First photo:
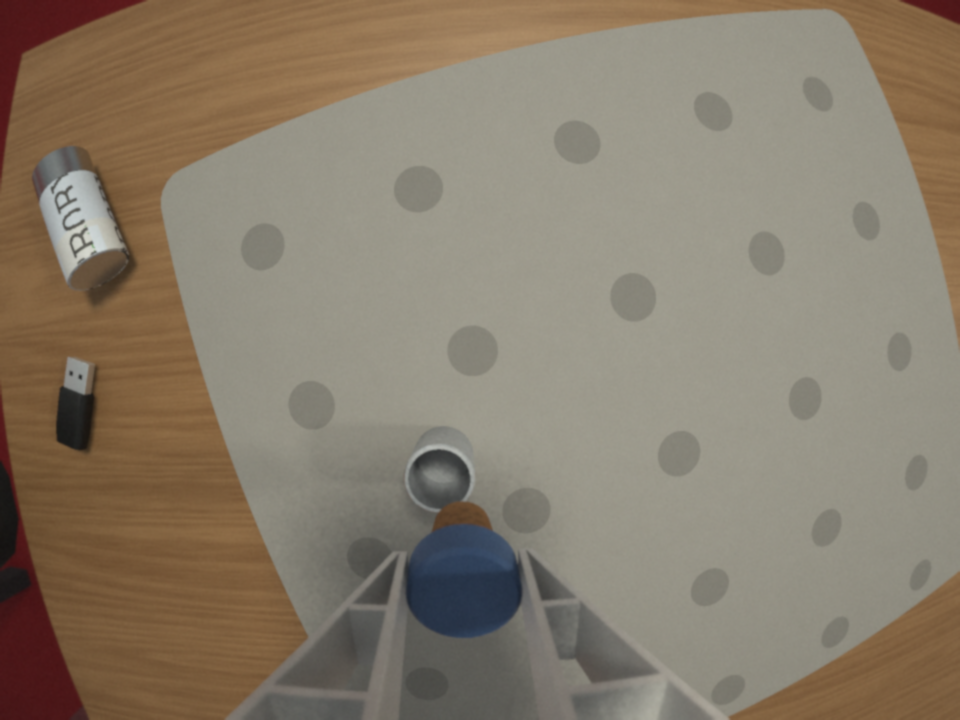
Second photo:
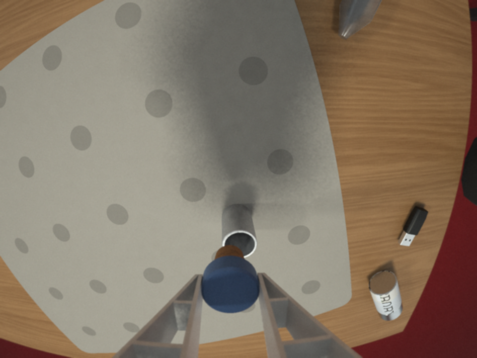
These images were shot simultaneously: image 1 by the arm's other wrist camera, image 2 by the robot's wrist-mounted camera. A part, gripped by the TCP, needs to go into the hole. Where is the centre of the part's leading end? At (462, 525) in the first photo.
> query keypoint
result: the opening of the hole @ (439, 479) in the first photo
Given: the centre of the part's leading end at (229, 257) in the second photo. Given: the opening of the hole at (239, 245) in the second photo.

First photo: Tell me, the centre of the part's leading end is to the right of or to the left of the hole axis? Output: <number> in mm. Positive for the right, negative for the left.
+6.9
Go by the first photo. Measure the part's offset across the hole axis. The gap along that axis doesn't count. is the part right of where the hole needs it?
yes
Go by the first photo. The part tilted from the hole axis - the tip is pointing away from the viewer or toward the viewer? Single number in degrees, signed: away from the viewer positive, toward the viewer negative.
-10
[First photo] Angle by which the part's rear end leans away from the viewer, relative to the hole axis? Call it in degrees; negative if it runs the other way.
+10
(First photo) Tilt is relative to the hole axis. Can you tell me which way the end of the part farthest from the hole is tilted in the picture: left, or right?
Right
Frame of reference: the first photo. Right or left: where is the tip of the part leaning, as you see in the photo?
left
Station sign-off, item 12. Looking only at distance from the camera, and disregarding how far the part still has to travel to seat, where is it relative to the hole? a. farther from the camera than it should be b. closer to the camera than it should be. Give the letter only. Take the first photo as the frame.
a
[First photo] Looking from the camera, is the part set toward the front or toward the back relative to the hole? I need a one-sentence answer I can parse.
It is set toward the back.
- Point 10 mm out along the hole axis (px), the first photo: (437, 489)
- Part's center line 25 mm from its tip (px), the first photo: (463, 586)
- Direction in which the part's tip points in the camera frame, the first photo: [-0.04, -0.20, 0.98]
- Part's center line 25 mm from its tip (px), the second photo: (230, 286)
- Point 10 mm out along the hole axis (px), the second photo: (240, 256)
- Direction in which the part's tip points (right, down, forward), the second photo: [-0.04, -0.20, 0.98]
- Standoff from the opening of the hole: 19.2 mm
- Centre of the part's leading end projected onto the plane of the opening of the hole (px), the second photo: (228, 235)
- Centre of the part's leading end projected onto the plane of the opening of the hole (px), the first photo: (462, 502)
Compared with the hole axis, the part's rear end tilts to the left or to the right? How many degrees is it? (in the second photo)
0 degrees
